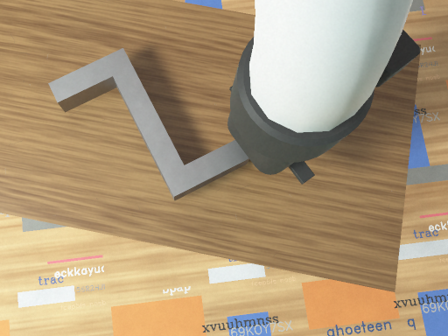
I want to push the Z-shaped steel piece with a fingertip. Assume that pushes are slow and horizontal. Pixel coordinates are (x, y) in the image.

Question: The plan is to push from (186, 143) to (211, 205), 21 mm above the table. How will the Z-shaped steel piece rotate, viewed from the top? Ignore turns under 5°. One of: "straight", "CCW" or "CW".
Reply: CW
